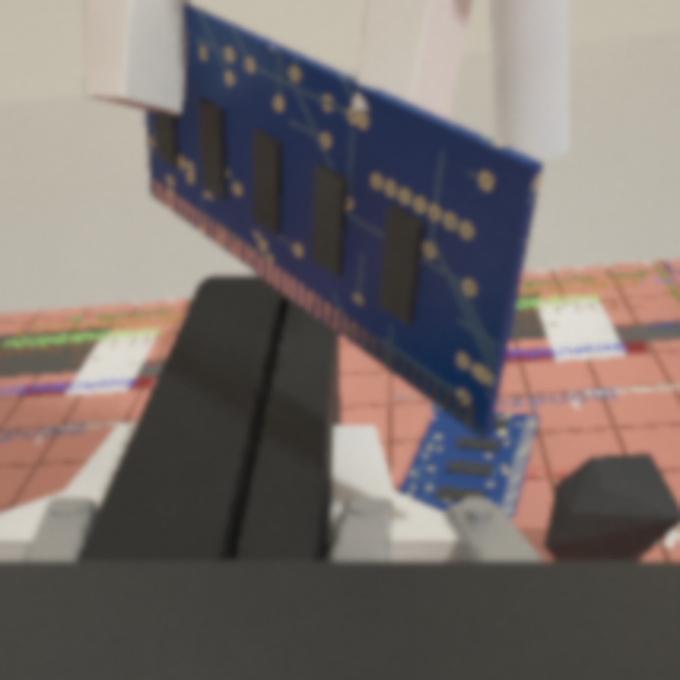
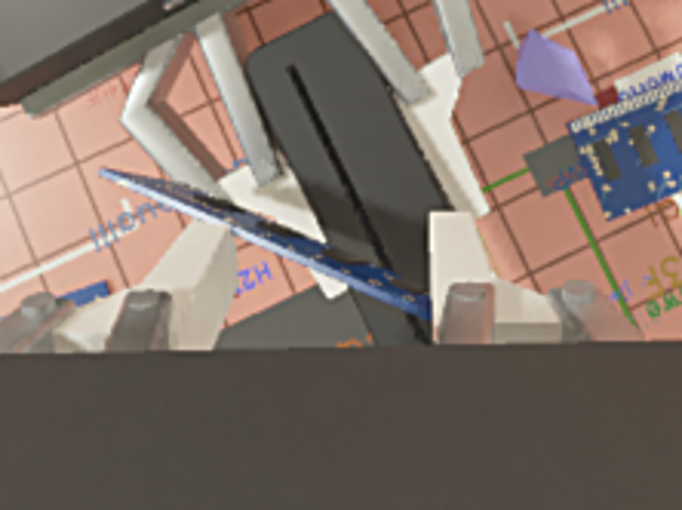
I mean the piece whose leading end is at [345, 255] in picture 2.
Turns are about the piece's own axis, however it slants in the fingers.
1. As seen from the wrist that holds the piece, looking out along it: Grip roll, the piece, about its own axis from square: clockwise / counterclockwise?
clockwise

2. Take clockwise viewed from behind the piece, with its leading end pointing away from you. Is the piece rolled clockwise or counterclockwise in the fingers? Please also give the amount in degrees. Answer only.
clockwise, 24 deg
